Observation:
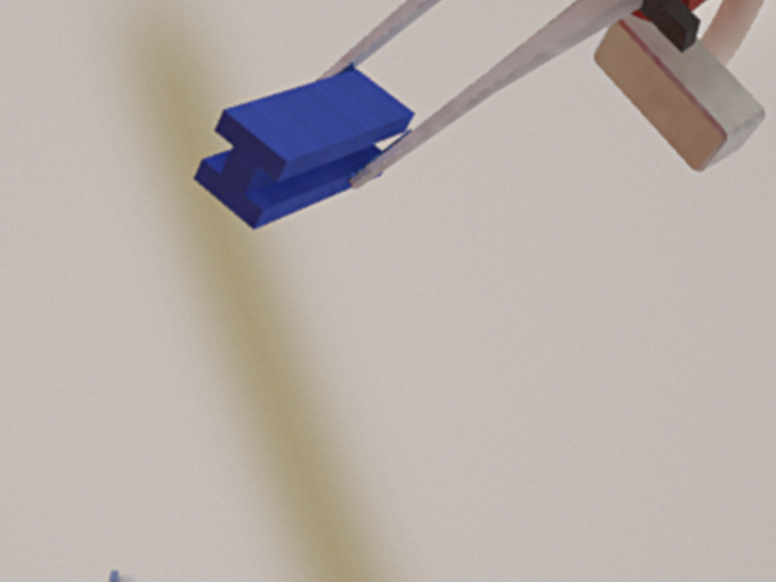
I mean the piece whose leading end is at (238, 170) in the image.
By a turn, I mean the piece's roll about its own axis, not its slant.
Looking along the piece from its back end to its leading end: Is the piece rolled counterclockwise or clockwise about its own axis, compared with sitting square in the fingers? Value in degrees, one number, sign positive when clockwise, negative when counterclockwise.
8
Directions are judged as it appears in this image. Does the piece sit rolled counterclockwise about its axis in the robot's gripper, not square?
Yes
